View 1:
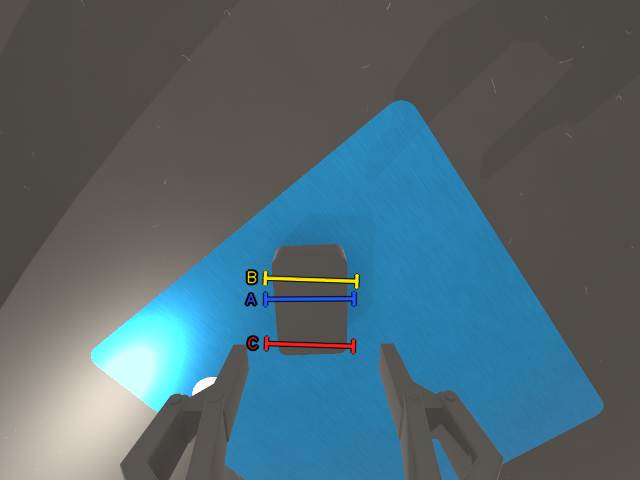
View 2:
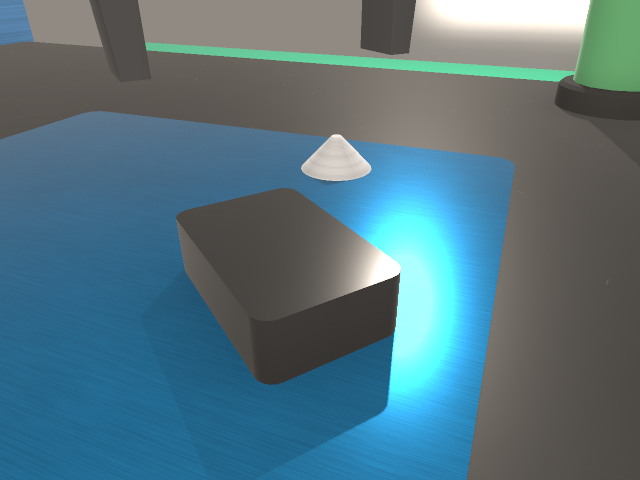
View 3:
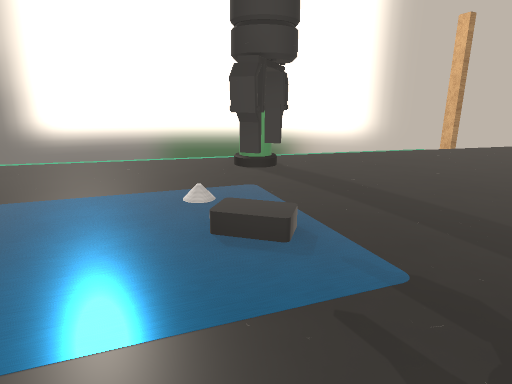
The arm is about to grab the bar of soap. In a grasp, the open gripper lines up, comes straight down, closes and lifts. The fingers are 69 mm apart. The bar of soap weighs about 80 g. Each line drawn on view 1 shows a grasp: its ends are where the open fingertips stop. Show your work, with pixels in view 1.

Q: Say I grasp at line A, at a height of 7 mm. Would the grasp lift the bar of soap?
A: Open fingertips: [265, 299] and [354, 298]
Way in: clear.
The fingers overlap it by 17 mm from their tips.
Width at the pads: 52 mm
Once gripped, the pads press on it head-on.
Weight: about 80 g
Center of mass: [311, 300], 2 mm horizontally from the middle of where it's gripped
The pads can hold that.
Answer: Yes
